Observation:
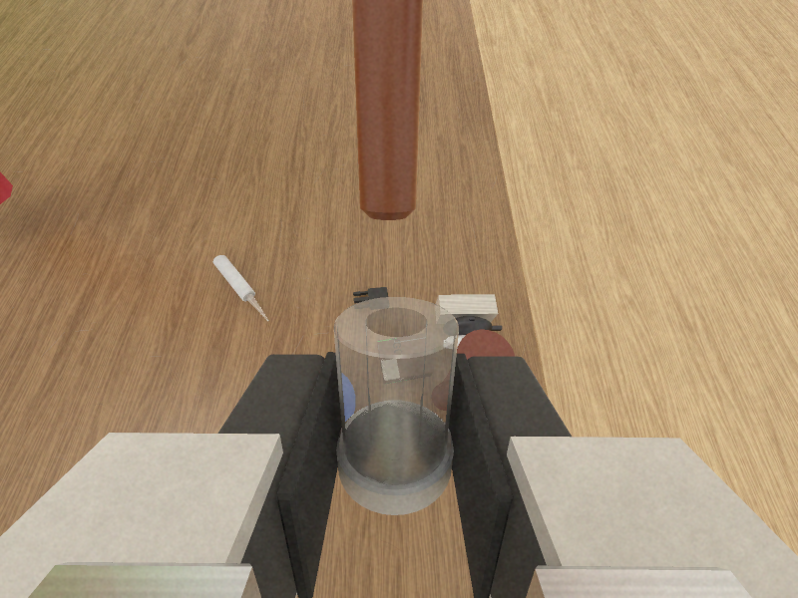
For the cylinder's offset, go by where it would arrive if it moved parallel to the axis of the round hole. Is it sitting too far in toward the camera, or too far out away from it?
Too far out away from it

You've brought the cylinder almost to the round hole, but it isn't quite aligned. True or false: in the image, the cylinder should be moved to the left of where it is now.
False

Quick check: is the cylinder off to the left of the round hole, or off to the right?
It's off to the left.

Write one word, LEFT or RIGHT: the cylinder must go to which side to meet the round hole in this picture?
RIGHT
